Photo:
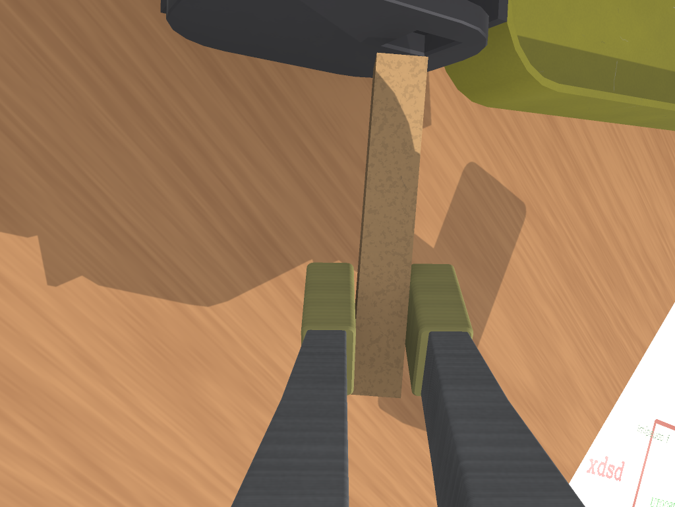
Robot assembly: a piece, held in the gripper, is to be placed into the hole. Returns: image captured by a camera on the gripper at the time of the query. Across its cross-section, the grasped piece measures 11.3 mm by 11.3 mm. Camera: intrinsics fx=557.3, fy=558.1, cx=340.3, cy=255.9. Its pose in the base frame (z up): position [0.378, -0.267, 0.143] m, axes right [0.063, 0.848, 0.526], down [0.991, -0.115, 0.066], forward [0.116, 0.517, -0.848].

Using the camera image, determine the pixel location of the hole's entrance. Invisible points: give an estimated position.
(421, 44)
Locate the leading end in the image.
(399, 63)
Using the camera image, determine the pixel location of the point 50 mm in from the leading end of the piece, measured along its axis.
(382, 279)
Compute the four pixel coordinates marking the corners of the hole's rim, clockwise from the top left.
(384, 45), (417, 31), (458, 42), (424, 55)
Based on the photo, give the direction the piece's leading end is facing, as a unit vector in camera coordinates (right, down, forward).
[0.08, -1.00, -0.02]
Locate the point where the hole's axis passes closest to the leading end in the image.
(420, 68)
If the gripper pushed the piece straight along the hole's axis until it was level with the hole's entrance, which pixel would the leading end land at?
(400, 38)
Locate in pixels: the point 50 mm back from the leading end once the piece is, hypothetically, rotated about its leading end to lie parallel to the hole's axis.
(390, 279)
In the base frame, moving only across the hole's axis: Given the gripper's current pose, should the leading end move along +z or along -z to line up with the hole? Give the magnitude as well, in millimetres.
-z, 0.4 mm
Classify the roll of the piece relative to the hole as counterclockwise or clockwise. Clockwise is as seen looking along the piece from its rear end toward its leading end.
counterclockwise
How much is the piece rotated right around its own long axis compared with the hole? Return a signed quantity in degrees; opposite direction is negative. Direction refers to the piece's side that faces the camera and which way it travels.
-31
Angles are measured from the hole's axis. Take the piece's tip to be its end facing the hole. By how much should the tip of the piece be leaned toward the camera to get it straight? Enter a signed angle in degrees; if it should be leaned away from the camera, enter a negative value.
2°
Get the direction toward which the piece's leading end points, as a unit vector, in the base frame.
[-0.99, 0.17, -0.01]
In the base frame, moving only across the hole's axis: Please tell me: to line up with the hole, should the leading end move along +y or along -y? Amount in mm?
+y, 6.3 mm
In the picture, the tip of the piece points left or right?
right
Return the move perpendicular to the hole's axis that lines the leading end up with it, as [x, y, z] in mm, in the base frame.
[0.7, 6.3, -0.4]
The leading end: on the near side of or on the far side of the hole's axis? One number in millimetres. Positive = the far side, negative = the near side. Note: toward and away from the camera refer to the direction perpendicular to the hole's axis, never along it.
-4.2
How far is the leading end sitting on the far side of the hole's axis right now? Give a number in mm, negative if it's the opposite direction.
-4.2
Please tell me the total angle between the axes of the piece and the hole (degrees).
3°
